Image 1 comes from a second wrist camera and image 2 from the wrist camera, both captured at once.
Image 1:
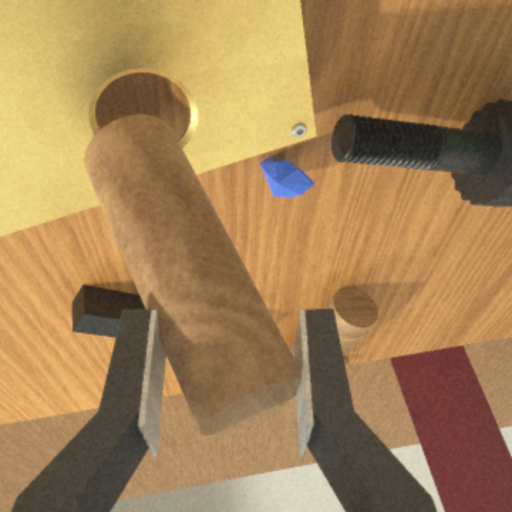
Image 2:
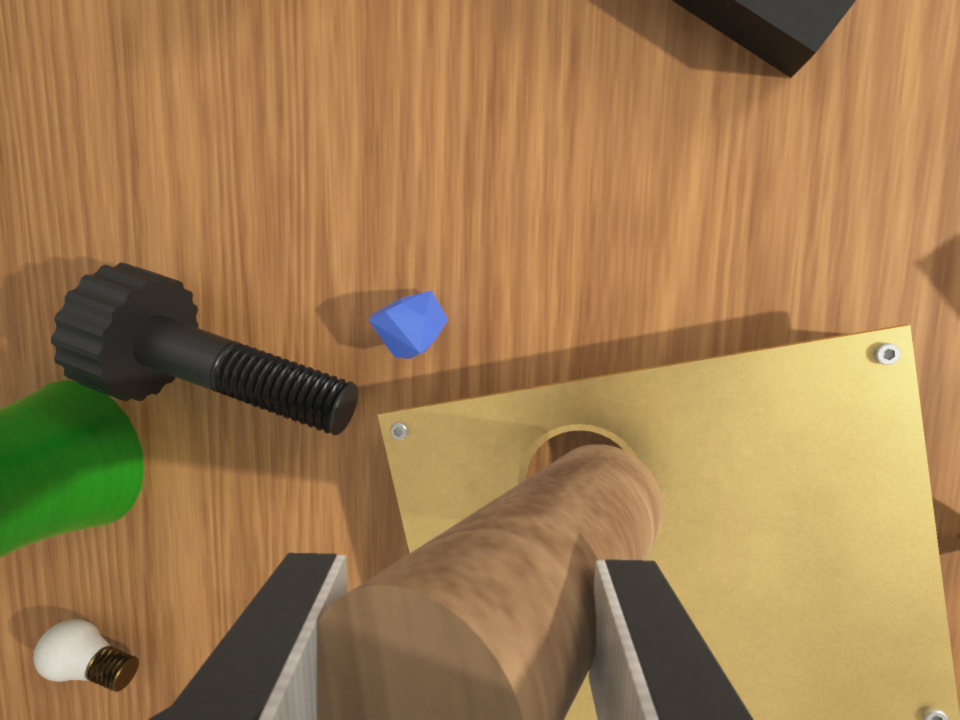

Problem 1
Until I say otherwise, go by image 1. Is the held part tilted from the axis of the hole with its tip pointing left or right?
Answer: Left

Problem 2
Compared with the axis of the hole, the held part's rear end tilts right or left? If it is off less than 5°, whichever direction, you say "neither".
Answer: Right

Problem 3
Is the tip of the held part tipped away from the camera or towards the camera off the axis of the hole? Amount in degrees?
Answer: Towards, 4°

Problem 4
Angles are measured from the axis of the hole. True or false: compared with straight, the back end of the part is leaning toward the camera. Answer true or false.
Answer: false

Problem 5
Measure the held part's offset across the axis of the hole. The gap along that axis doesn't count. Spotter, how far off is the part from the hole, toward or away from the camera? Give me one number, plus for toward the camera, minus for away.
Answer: -1.5 mm

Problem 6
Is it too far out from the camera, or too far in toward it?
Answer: Too far out from the camera, 1.5 mm.

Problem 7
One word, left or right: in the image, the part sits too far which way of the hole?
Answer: left
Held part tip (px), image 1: [131, 155]
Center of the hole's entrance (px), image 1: [144, 119]
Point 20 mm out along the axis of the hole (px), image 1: [151, 165]
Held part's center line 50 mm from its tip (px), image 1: [197, 291]
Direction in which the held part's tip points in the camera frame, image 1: [-0.42, -0.84, 0.34]
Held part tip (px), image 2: [601, 503]
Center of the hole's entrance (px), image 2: [580, 485]
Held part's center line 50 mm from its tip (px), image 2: [524, 587]
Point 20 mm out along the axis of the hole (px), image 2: [577, 516]
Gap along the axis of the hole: 13.3 mm
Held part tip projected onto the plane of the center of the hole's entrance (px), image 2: [601, 483]
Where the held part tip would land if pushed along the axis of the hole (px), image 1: [127, 124]
